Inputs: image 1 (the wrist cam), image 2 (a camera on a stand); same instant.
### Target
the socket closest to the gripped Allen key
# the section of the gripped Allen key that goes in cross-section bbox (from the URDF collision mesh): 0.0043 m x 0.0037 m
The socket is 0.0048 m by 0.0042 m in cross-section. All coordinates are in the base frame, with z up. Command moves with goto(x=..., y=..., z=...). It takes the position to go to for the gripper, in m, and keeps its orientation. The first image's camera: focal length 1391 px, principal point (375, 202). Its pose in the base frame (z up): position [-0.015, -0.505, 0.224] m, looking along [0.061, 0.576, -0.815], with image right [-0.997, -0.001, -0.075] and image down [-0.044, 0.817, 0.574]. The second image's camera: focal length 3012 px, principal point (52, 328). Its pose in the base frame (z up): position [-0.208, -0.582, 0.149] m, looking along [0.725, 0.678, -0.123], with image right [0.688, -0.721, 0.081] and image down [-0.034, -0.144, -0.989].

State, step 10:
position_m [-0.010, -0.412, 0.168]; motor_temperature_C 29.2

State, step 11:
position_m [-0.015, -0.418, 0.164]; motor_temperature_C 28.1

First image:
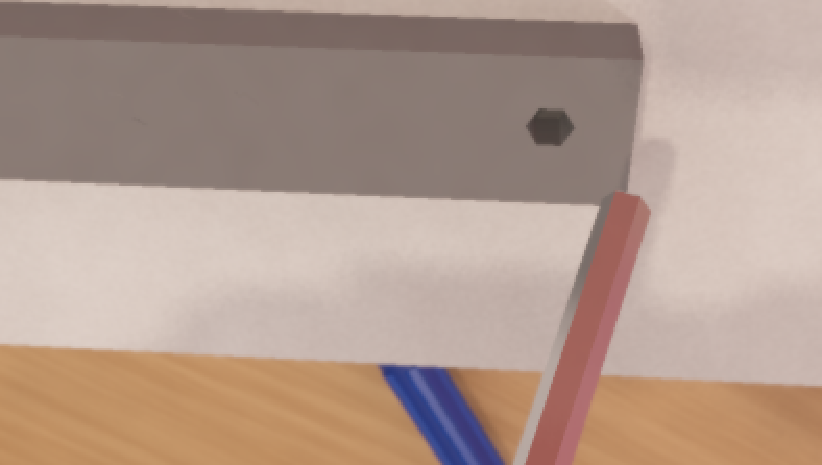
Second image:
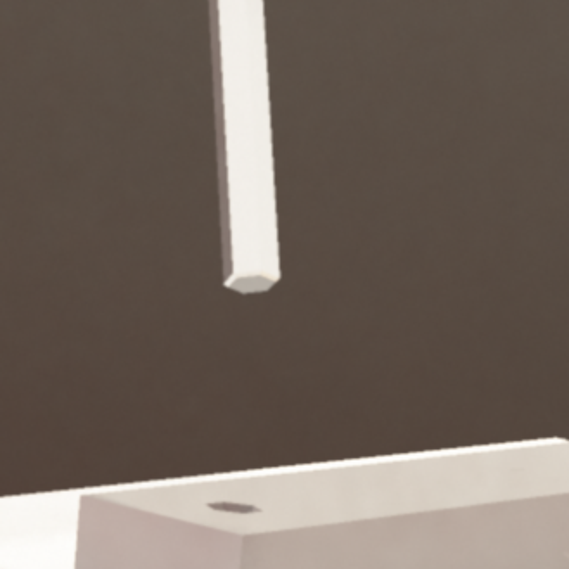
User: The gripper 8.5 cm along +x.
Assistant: goto(x=0.070, y=-0.418, z=0.164)

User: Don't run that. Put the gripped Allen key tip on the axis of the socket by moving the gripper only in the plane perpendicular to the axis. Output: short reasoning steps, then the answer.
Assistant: Now at [-0.015, -0.418, 0.164]
Move by [0.006, 0.004, 0.000]
x: -0.015 + 0.006 = -0.009
y: -0.418 + 0.004 = -0.414
z: 0.164 + 0.000 = 0.164
Final answer: goto(x=-0.009, y=-0.414, z=0.164)

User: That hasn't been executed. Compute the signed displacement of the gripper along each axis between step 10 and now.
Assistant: [-0.005, -0.006, -0.004]
